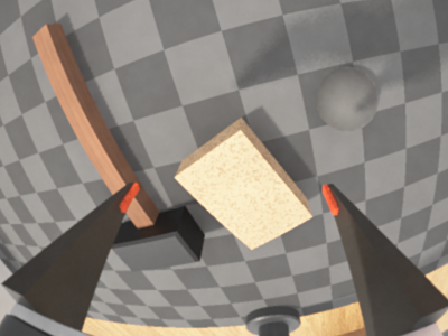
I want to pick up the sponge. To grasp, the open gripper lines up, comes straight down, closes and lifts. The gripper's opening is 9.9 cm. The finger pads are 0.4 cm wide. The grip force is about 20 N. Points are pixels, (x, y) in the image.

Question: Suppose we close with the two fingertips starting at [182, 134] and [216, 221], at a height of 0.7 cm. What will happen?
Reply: It slips out as the fingers close.
